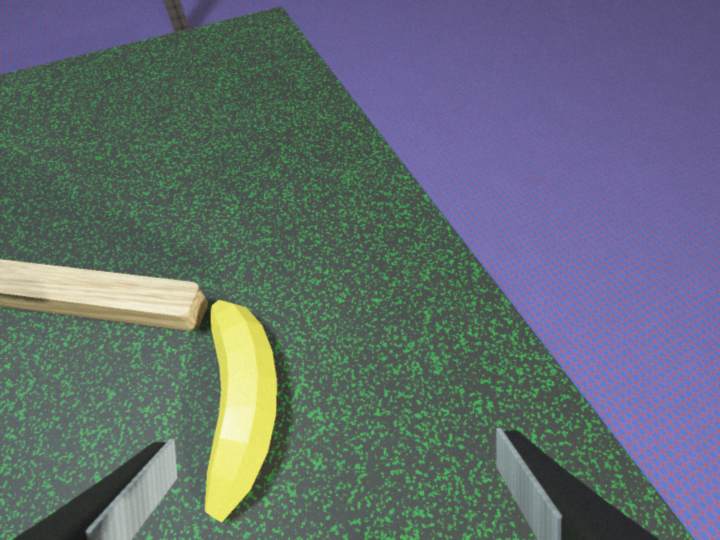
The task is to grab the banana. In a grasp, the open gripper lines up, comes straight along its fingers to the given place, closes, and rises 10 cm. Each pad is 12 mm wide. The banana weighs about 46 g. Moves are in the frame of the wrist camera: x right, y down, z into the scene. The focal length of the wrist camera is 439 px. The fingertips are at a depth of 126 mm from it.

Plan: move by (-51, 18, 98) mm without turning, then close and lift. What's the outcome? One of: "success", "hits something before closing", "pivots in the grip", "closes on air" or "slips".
success

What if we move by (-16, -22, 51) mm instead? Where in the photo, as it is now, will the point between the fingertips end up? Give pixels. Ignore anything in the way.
(302, 345)

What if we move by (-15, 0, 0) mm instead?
(281, 453)

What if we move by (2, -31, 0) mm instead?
(342, 345)

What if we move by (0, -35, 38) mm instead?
(341, 317)
